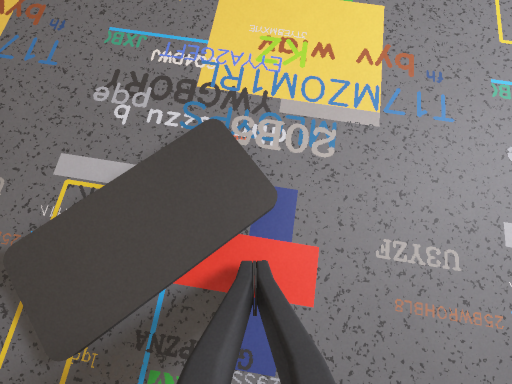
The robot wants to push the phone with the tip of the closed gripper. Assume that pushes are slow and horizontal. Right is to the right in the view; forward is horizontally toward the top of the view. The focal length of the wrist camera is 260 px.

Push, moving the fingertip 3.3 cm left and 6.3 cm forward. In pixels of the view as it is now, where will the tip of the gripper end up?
(203, 171)

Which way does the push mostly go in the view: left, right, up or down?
up

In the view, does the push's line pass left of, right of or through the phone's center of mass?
Right of it

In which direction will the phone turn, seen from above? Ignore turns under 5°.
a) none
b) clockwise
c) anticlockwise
c
